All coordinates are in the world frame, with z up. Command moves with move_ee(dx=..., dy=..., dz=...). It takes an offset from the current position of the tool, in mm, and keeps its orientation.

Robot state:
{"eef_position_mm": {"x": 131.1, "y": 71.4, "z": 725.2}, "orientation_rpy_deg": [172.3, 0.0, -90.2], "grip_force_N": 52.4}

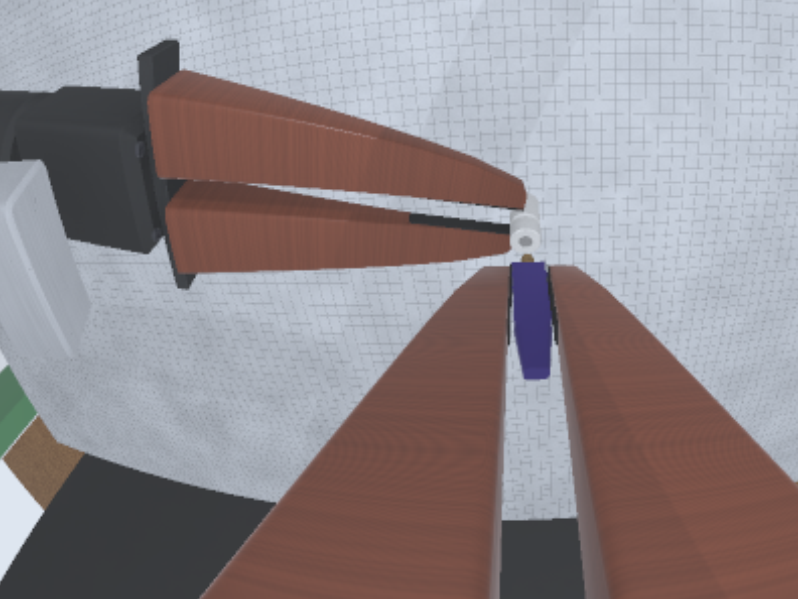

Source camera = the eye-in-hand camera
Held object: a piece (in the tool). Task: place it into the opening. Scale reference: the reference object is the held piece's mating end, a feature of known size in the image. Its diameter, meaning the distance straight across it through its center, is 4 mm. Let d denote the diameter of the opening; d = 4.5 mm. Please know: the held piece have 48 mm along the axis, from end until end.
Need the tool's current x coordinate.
131.1

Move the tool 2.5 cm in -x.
move_ee(dx=-25.0, dy=0.0, dz=0.0)

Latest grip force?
52.4 N
